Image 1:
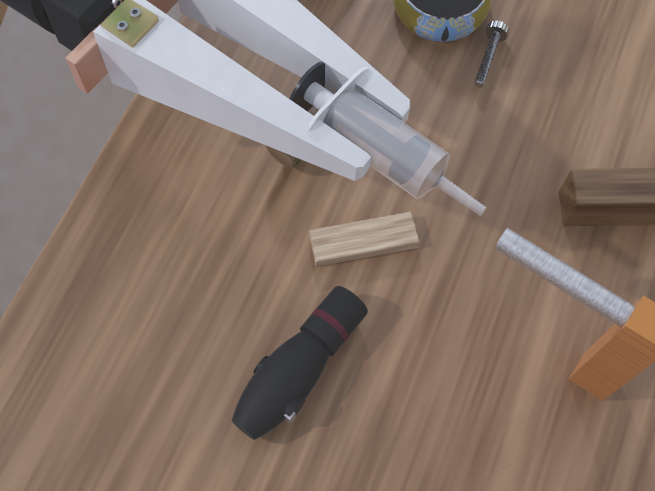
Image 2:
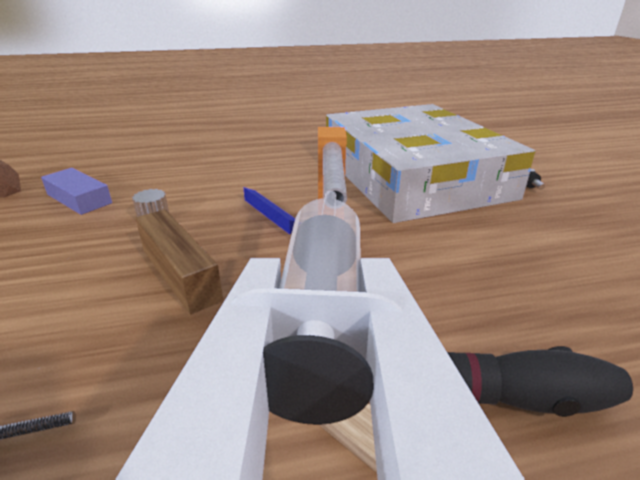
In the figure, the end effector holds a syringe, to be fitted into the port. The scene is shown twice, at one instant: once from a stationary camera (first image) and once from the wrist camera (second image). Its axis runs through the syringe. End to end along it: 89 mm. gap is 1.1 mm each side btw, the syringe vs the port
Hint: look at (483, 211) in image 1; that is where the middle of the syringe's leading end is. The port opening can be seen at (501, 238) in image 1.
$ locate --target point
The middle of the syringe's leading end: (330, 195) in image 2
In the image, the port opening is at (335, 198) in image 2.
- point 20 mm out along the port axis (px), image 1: (457, 211)
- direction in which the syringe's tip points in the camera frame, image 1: [0.78, 0.58, -0.24]
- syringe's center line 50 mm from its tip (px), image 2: (322, 273)
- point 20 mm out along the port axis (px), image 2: (336, 222)
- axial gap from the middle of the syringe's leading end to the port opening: 11 mm
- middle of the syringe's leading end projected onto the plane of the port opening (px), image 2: (329, 183)
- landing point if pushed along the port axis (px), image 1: (507, 226)

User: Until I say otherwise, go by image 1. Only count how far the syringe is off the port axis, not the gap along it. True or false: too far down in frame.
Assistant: False

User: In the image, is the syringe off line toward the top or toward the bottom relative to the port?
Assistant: Toward the top

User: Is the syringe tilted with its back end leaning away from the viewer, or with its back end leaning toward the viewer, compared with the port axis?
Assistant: away

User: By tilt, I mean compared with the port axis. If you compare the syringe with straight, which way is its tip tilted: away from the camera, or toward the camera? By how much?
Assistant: Toward the camera, 2.2 degrees

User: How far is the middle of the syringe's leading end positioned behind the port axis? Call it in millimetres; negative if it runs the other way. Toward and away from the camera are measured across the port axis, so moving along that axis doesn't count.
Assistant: -5

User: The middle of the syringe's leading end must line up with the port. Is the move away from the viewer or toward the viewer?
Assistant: away

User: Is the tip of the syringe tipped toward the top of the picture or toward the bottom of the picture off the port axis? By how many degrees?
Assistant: down, 3.2°

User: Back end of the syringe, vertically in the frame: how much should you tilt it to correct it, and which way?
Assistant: 3.2°, down

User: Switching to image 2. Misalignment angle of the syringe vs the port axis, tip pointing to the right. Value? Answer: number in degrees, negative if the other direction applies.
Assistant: 3.9

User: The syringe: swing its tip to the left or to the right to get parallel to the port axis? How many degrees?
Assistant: left, 3.9°
